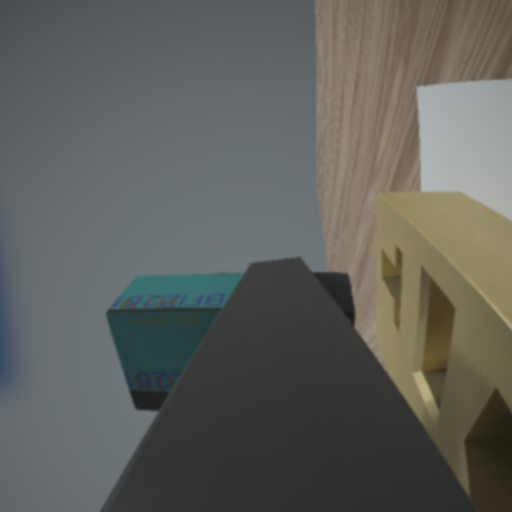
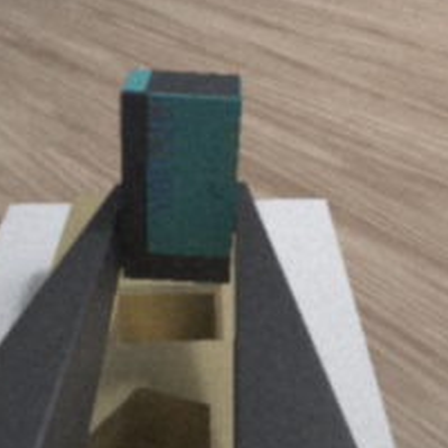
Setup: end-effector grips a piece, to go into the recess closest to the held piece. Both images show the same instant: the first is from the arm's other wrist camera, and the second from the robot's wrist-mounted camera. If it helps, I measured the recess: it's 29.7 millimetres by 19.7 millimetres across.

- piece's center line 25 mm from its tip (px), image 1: [238, 344]
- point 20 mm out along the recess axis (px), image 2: [160, 256]

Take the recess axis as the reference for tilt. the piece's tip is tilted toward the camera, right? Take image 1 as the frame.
yes

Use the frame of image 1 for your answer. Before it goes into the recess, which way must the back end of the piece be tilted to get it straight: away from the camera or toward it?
The back end must be tilted 1.7° toward the camera.
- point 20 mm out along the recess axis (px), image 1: [352, 353]
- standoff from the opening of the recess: 21.4 mm
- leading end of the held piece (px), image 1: [348, 346]

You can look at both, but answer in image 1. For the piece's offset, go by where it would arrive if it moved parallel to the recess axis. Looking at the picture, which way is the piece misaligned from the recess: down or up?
Up

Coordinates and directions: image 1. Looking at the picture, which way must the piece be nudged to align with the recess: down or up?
Down
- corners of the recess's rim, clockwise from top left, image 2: [117, 289], [215, 287], [215, 335], [108, 337]
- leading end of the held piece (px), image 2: [178, 263]
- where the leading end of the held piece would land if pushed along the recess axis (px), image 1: [438, 338]
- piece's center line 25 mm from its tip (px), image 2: [181, 180]

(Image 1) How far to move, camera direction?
6.8 mm away from the camera.
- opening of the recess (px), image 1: [430, 346]
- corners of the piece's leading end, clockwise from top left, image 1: [349, 275], [355, 313], [346, 416], [343, 370]
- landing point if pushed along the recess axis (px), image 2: [181, 322]

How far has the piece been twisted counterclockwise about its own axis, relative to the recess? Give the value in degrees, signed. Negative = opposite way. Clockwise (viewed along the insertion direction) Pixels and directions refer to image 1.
-2.0
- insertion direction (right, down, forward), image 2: [0.01, 0.89, 0.46]
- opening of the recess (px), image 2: [164, 311]

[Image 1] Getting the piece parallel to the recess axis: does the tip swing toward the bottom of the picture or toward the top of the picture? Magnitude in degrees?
up, 5.5°

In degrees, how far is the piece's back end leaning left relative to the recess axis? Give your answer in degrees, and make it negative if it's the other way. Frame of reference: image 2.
-4.0

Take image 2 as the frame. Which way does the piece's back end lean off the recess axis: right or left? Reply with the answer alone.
right
